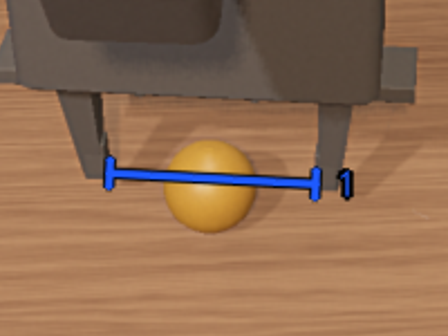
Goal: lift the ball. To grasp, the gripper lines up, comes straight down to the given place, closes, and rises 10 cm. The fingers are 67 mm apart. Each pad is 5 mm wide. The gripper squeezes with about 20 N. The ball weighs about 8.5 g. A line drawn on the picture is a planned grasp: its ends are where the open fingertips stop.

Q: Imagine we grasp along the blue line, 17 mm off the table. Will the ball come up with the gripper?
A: Yes.
